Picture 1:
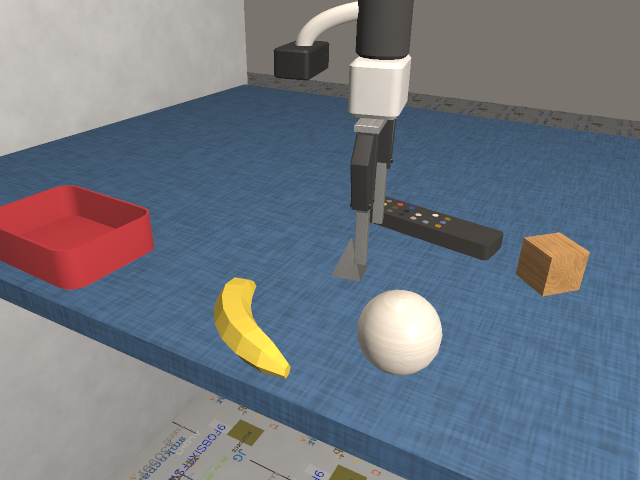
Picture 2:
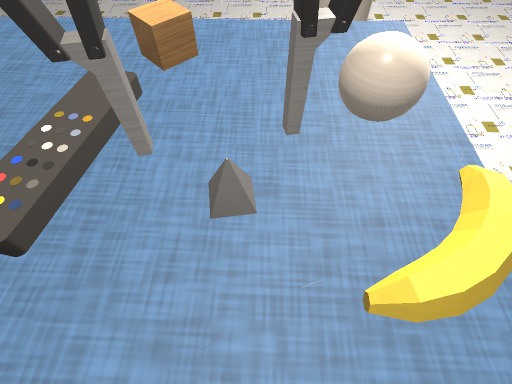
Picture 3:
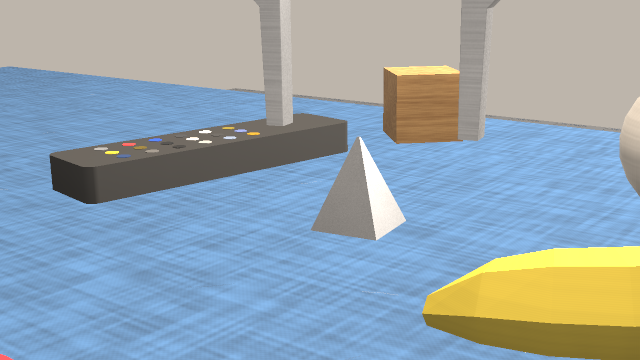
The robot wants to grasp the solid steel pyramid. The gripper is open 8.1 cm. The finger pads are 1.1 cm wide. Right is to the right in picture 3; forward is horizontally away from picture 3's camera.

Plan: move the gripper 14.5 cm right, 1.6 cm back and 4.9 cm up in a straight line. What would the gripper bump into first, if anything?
Nothing
